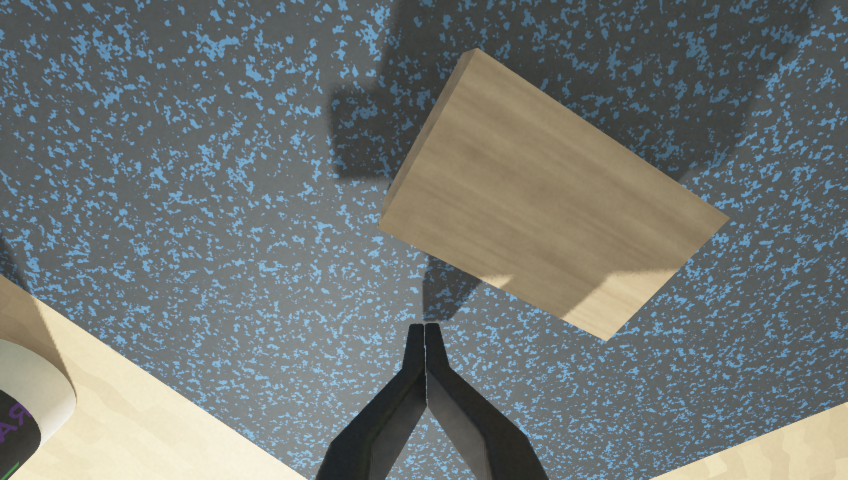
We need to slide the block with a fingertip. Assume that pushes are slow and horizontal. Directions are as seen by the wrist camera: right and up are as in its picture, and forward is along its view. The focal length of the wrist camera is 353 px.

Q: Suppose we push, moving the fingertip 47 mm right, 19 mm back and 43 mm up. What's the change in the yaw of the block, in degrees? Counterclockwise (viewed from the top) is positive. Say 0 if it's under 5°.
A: 38
